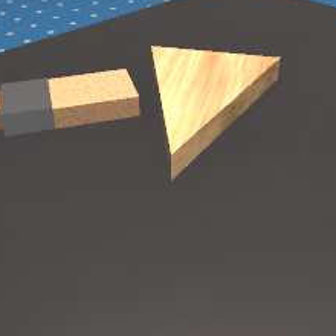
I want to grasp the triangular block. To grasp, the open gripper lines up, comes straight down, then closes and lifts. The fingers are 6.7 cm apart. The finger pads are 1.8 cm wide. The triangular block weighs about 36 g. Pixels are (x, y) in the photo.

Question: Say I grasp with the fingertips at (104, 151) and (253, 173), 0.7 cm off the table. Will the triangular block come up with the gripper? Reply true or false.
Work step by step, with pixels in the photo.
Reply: Way in: clear.
The fingers overlap it by 0.8 cm from their tips.
Width at the pads: 0.9 cm
Once gripped, the pads press on it about 20° from head-on.
Weight: about 36 g
Center of mass: (201, 90), 6.3 cm horizontally from the middle of where it's gripped
The pads can hold that.
Answer: true
